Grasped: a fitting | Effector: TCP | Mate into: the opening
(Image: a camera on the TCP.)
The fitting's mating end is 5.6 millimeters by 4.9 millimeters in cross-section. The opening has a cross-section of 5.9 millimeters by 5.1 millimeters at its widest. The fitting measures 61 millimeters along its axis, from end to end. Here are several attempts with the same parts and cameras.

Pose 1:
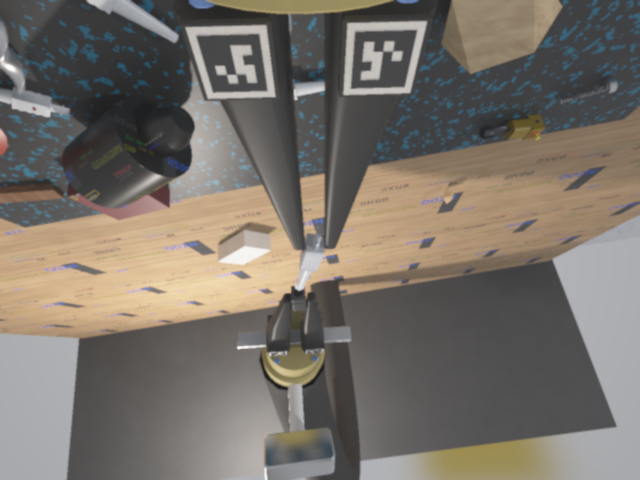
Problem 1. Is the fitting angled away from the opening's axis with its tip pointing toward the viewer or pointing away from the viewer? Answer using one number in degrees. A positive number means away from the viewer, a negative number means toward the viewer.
-1
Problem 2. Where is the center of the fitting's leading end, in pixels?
(299, 286)

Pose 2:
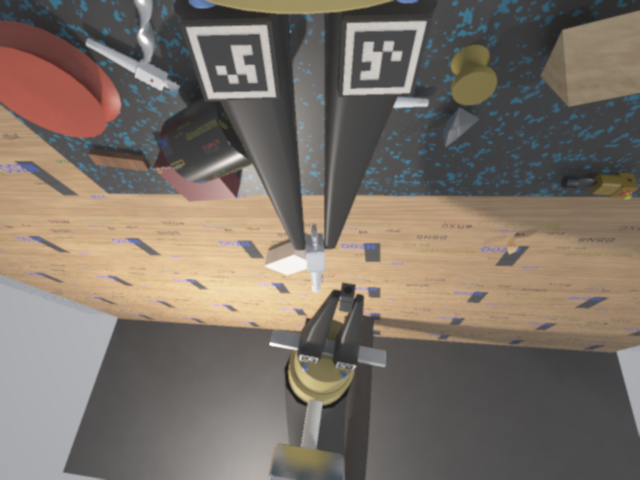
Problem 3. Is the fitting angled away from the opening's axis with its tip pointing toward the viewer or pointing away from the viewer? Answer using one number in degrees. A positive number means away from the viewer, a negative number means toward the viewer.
2
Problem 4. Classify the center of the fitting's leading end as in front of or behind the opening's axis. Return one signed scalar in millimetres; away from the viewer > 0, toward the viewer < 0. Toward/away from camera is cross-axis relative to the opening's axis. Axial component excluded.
-2.8
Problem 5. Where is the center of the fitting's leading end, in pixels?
(316, 289)

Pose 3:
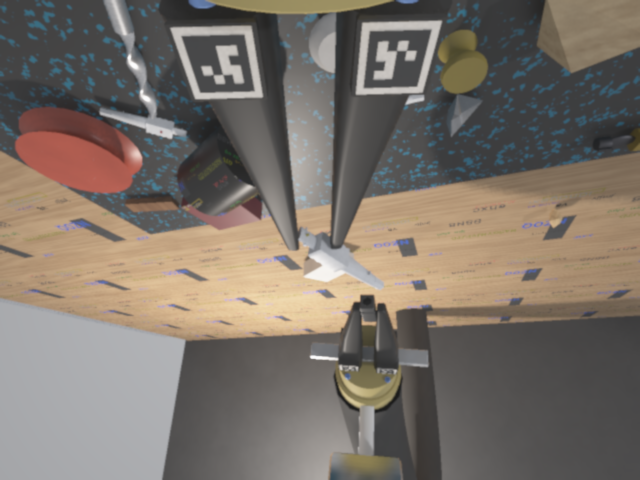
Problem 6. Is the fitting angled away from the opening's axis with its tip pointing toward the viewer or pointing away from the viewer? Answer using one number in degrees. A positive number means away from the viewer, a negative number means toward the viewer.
-8
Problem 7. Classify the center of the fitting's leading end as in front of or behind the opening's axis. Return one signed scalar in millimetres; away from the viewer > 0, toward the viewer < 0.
-2.0
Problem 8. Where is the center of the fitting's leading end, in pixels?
(380, 286)

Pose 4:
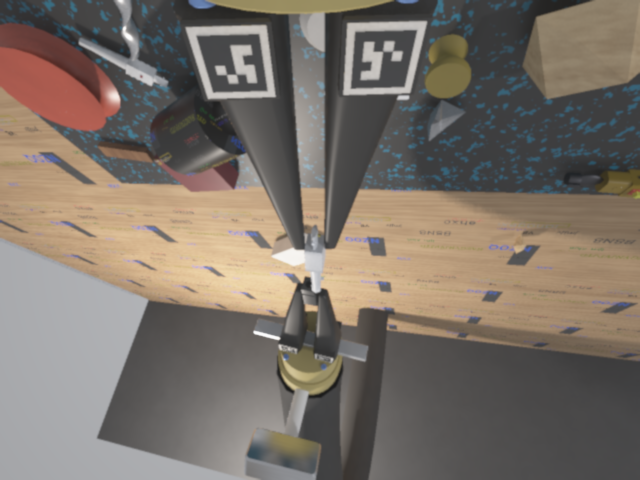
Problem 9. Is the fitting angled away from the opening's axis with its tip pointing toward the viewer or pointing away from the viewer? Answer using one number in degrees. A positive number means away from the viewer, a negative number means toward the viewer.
1
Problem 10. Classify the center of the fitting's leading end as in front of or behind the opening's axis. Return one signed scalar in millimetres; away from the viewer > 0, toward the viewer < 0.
-6.0
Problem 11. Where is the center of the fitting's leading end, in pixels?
(316, 289)

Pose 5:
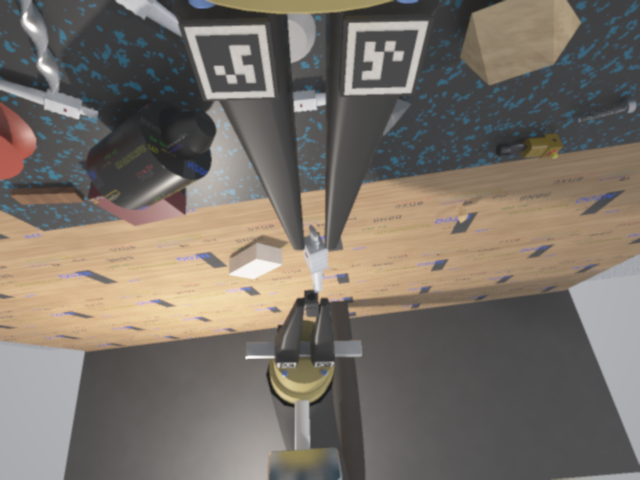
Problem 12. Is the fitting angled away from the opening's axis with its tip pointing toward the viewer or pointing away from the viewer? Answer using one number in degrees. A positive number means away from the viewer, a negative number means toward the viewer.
0
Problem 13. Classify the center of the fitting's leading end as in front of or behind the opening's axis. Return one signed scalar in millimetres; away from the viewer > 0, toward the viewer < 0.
1.7
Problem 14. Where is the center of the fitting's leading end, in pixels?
(317, 289)

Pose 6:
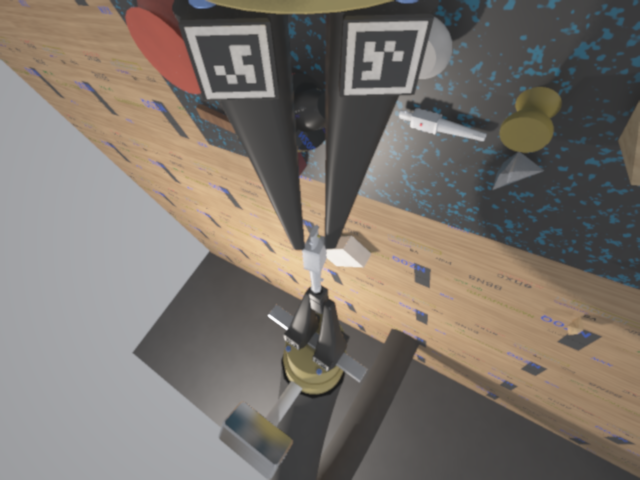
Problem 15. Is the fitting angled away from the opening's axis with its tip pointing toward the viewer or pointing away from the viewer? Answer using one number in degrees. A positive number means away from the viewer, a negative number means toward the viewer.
2
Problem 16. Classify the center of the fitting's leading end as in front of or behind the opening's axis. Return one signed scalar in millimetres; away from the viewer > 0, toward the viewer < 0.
-3.6
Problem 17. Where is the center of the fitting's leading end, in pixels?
(316, 289)

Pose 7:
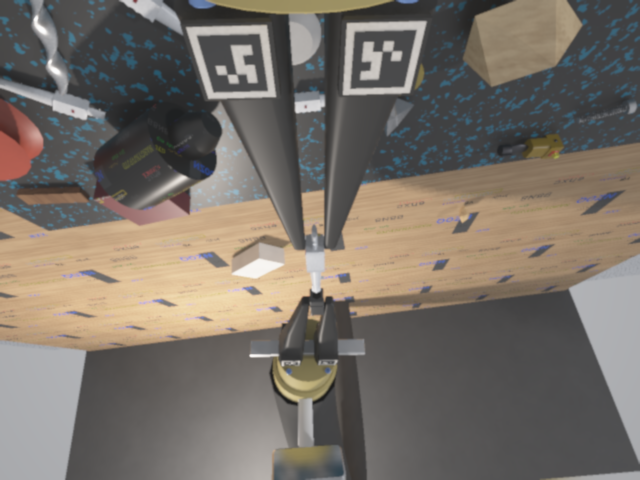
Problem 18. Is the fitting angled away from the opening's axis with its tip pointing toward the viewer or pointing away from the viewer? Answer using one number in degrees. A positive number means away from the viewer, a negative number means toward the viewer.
0
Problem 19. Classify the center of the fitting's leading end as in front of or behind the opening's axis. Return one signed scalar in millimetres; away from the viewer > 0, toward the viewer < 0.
0.0
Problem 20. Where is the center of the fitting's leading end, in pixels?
(316, 289)

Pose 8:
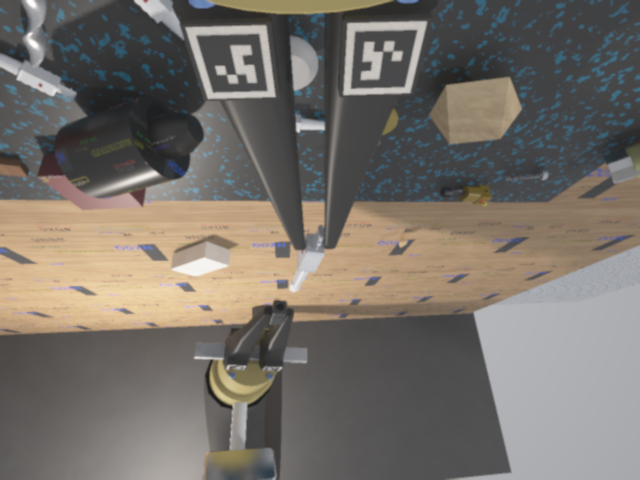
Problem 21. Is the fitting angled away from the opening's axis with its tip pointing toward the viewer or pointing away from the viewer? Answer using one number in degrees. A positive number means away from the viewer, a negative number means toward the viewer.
-1
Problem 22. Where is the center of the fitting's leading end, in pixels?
(293, 288)
